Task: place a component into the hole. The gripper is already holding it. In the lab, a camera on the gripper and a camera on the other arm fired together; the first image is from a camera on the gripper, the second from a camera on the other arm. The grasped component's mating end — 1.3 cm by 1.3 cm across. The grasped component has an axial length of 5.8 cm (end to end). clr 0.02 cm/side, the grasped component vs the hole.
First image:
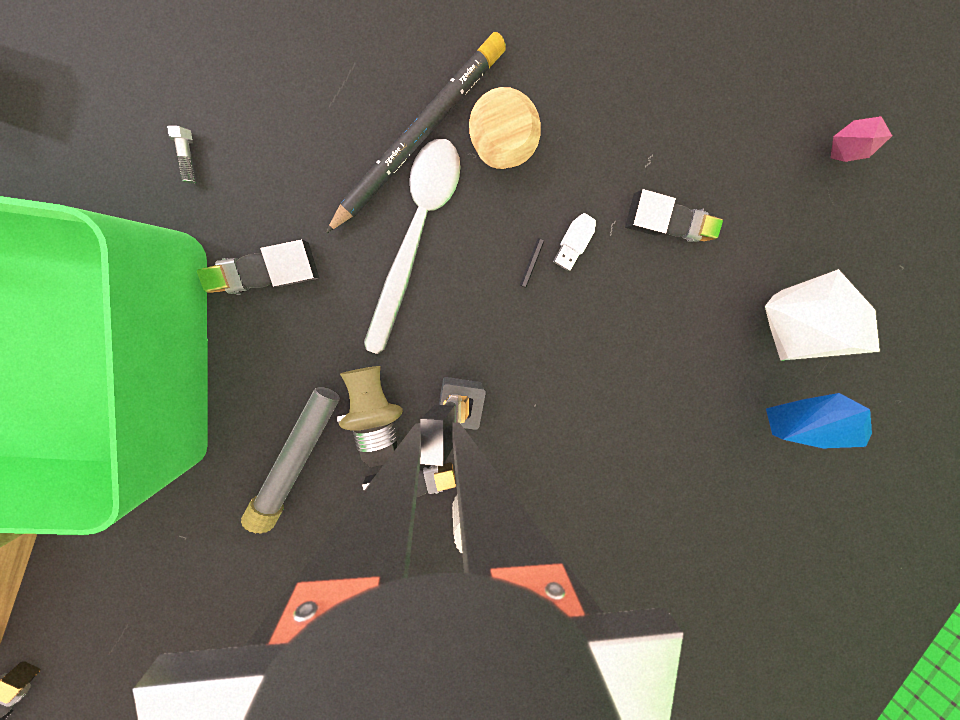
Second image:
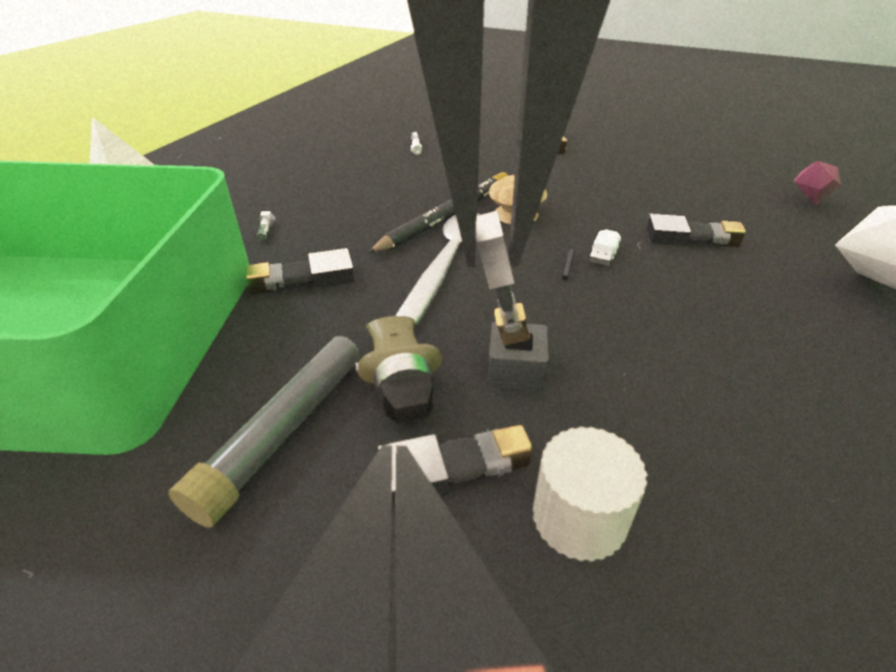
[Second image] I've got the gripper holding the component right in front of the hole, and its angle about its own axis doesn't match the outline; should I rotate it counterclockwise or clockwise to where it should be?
Rotate it 9° clockwise.
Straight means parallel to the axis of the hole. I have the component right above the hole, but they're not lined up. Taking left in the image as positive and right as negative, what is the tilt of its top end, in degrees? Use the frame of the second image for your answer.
15°
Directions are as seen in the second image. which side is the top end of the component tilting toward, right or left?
left
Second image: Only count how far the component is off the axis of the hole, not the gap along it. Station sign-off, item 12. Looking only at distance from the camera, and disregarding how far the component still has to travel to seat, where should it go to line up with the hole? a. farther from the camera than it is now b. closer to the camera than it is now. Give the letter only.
b
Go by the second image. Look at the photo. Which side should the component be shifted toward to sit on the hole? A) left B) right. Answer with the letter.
B
